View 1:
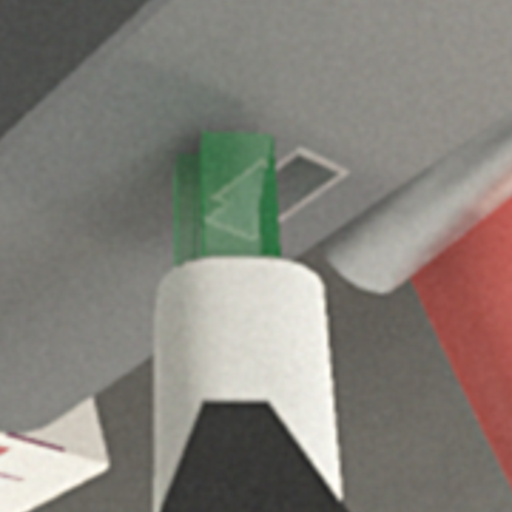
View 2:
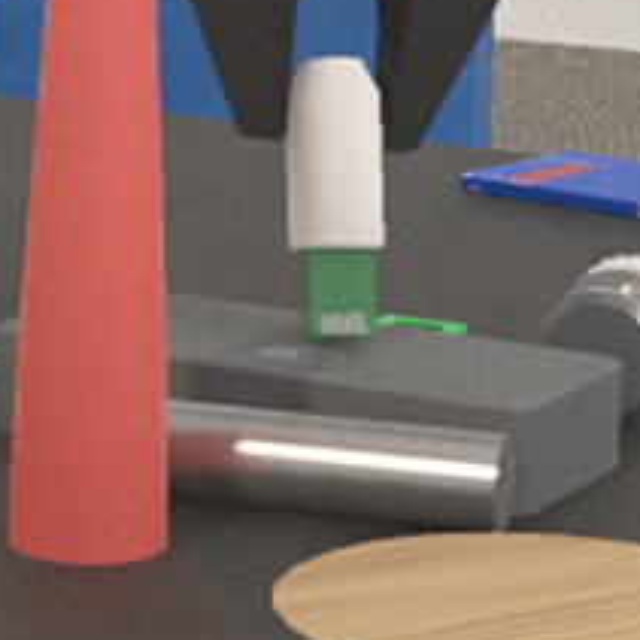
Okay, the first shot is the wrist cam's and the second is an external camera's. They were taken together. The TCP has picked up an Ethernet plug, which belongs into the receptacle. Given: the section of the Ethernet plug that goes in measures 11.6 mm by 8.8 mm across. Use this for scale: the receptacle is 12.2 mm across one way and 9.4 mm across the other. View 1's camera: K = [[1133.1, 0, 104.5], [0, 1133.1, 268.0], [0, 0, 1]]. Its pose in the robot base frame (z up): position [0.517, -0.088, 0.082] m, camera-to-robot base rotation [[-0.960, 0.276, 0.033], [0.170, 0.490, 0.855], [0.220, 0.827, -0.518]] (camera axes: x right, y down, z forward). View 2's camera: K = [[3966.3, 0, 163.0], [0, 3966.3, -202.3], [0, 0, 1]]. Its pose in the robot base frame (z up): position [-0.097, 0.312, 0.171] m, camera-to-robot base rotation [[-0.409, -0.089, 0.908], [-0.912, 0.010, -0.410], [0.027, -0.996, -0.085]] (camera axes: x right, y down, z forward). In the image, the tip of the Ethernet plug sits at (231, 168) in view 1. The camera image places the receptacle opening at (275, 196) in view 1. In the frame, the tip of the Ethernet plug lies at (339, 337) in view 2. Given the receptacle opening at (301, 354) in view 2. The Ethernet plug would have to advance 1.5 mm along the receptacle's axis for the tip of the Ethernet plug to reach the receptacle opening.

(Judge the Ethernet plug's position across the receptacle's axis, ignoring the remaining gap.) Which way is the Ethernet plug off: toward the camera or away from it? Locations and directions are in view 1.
Toward the camera, 10 mm.

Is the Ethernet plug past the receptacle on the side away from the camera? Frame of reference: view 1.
No

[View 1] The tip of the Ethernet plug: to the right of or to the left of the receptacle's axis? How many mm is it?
left, 3 mm

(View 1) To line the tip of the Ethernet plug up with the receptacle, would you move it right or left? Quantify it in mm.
right, 3 mm

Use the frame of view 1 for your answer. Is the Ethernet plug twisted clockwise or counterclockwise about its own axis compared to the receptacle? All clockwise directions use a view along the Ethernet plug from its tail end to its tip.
counterclockwise

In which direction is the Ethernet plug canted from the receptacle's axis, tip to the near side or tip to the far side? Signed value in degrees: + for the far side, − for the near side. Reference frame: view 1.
5
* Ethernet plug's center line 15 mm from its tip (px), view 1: (236, 300)
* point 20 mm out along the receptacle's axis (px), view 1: (337, 361)
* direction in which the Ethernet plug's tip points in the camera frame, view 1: [0.03, -0.84, 0.54]
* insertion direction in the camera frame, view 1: [-0.22, -0.83, 0.52]
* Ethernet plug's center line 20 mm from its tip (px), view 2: (335, 221)
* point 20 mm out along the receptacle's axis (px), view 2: (305, 239)
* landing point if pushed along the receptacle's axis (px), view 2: (338, 345)
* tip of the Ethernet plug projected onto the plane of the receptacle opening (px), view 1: (227, 157)
